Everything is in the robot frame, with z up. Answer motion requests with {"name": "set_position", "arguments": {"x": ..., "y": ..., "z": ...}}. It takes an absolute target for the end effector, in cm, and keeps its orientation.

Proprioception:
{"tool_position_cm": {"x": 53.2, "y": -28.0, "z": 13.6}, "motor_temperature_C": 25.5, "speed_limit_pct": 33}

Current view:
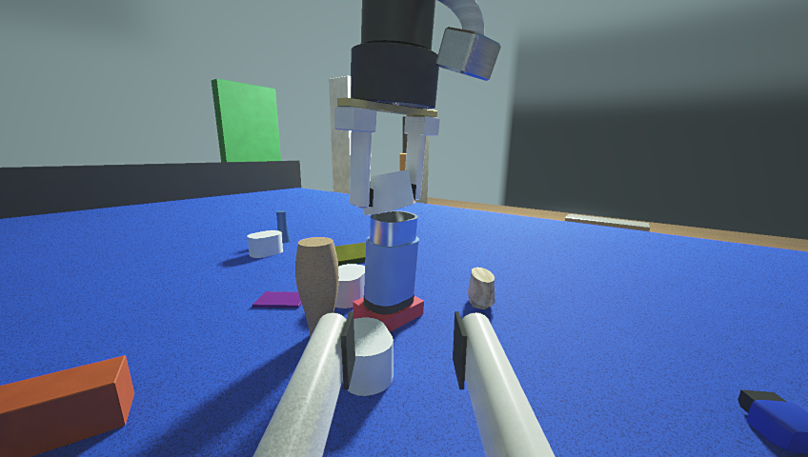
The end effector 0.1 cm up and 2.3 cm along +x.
{"name": "set_position", "arguments": {"x": 55.5, "y": -28.0, "z": 13.7}}
